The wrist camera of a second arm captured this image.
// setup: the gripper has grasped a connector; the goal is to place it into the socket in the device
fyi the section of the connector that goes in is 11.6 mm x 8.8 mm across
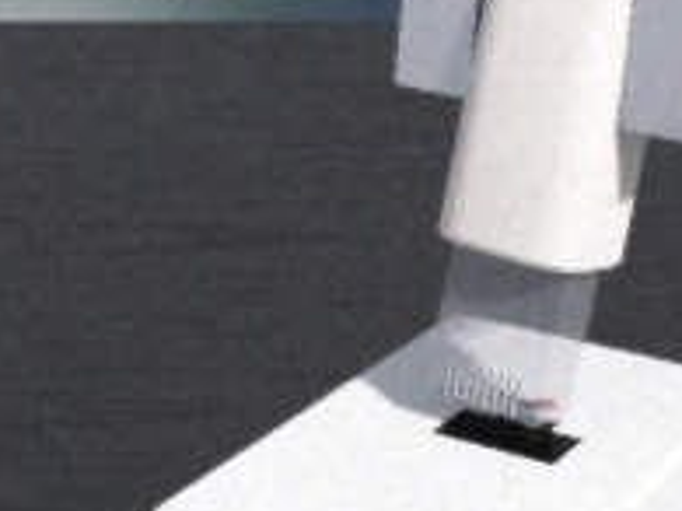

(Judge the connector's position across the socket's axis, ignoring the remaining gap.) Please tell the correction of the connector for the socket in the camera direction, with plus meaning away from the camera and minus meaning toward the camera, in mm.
-2 mm
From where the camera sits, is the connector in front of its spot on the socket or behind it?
behind
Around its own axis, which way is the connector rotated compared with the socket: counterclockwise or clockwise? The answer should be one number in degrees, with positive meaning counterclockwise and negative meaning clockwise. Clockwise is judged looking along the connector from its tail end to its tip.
-5
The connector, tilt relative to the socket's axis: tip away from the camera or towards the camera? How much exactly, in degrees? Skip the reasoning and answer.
towards, 8 degrees
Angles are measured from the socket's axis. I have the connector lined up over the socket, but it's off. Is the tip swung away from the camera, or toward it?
Toward the camera.
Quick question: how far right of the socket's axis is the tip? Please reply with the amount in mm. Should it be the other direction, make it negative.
-1
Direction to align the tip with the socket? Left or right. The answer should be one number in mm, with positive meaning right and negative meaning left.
1
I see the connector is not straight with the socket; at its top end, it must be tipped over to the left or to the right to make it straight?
It must be tipped to the left.
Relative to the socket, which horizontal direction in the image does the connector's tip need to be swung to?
Right
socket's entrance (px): (506, 435)
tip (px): (495, 404)
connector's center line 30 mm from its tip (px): (561, 91)
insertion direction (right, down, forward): [0.00, 0.95, 0.31]
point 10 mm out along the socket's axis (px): (514, 335)
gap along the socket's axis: 2 mm
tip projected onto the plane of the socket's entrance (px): (493, 427)
